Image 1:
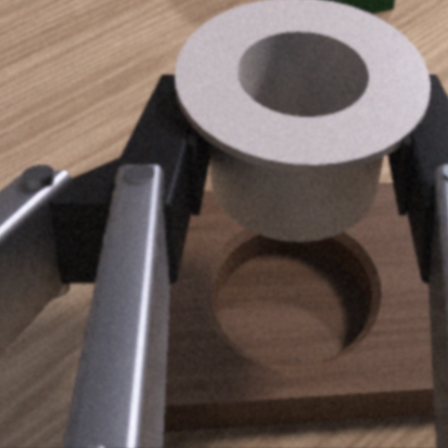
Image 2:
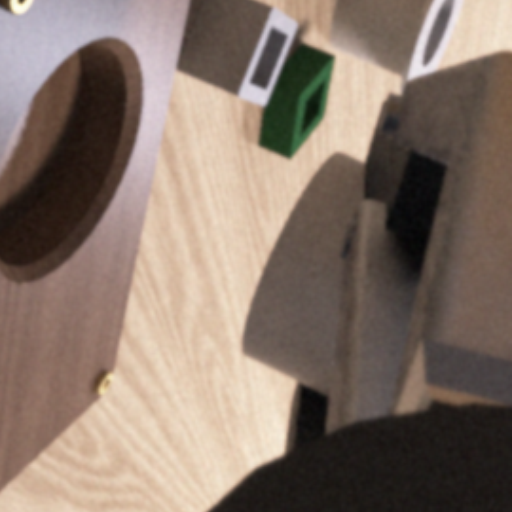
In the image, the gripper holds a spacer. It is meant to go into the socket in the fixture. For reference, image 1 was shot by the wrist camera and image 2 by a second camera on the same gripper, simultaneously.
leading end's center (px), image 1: (294, 174)
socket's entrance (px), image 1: (292, 287)
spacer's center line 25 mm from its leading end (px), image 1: (302, 82)
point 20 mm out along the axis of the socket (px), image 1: (294, 235)
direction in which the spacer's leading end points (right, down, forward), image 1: [-0.06, 0.75, 0.66]
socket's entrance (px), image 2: (72, 162)
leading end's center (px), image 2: (295, 254)
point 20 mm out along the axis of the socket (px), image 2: (184, 212)
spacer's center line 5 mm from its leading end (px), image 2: (324, 267)
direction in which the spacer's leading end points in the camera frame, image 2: [-0.90, -0.42, 0.12]
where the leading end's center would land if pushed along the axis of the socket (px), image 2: (78, 158)
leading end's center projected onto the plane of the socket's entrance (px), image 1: (291, 281)

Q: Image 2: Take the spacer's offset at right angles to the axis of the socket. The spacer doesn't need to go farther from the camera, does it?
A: No, it doesn't.

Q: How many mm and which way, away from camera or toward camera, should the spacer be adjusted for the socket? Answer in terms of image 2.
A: 1.2 mm toward the camera.

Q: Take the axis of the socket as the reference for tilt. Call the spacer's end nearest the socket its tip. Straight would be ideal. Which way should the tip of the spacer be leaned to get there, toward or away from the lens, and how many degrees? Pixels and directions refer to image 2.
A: Away from the lens, 2.5°

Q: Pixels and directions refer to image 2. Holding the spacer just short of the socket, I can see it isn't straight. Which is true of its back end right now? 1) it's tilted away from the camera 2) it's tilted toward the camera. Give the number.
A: 1

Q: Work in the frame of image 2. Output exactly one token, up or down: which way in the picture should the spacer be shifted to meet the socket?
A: down

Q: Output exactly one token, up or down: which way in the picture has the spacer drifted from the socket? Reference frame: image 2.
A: up

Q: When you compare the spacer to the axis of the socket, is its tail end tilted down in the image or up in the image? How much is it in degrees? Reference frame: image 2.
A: down, 1.1°
